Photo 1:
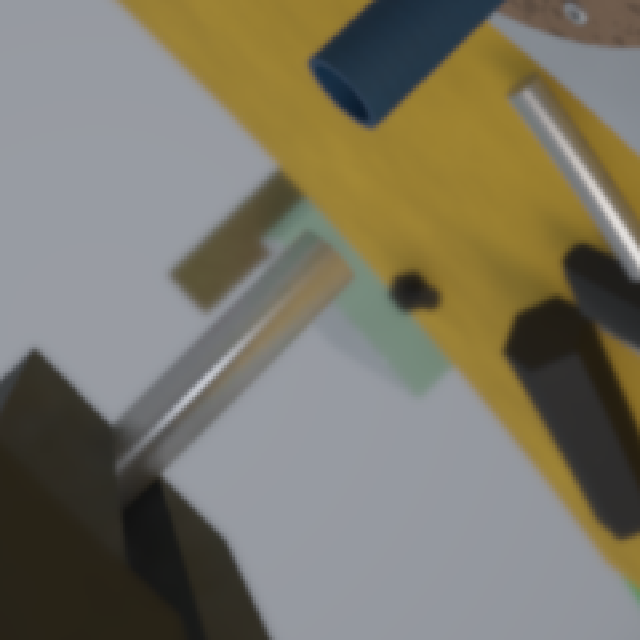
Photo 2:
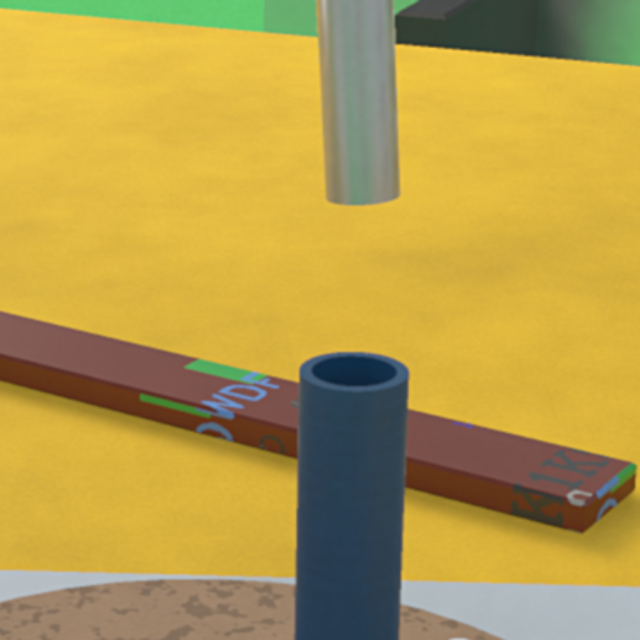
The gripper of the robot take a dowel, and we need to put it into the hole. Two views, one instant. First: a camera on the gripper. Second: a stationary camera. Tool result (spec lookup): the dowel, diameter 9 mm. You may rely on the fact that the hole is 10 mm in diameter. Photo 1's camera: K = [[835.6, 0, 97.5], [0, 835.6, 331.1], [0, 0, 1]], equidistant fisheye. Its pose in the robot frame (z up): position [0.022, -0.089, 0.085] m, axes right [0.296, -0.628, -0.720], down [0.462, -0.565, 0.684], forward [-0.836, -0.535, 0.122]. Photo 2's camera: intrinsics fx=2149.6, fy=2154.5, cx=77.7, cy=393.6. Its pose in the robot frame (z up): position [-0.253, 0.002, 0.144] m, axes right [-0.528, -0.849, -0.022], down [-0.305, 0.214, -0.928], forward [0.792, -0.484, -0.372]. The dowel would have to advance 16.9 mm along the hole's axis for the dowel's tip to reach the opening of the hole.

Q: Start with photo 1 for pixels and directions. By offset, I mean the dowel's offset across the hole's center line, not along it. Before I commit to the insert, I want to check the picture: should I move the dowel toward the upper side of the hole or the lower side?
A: Move it toward the upper side in the picture.
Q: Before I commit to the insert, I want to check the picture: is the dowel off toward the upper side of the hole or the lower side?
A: It's off toward the lower side in the picture.
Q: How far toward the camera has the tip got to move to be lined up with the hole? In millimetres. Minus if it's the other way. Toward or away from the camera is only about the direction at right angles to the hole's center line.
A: -3.2
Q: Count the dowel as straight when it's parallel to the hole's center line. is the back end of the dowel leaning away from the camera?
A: no
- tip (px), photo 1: (329, 254)
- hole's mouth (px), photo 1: (341, 93)
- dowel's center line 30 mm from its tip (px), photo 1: (162, 423)
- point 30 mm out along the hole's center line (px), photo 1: (180, 247)
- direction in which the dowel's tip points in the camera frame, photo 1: [0.70, -0.71, -0.04]
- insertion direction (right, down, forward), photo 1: [0.72, -0.68, -0.12]
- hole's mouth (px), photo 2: (354, 371)
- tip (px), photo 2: (363, 196)
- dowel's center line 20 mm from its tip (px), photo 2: (355, 29)
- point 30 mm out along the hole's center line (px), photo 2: (361, 119)
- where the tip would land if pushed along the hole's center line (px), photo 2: (359, 329)
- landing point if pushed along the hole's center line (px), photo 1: (419, 165)
